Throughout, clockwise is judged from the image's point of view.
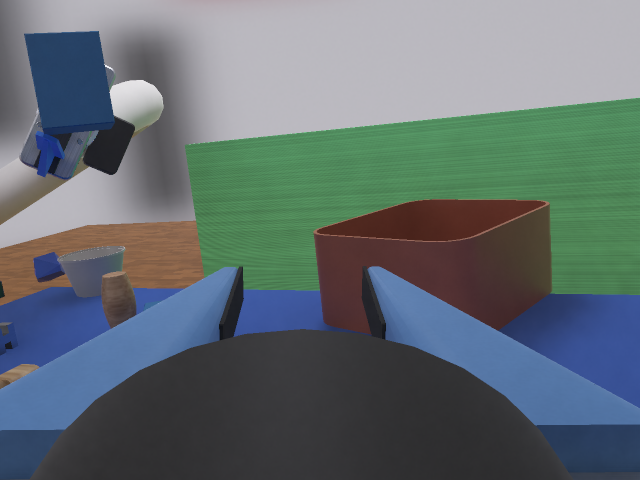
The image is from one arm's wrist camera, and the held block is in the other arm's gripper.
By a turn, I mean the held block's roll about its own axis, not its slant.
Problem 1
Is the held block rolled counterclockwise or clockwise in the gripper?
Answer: Counterclockwise
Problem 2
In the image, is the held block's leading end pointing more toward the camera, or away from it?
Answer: Toward
